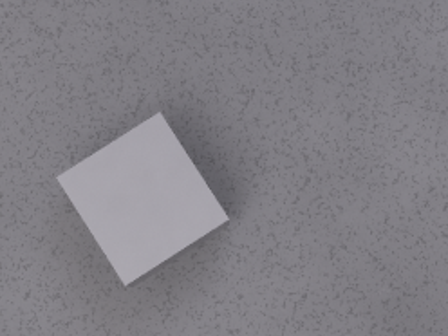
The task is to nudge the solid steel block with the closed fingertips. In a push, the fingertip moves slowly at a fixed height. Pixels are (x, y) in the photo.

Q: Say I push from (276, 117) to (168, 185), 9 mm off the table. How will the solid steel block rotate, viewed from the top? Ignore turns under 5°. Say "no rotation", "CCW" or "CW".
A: no rotation
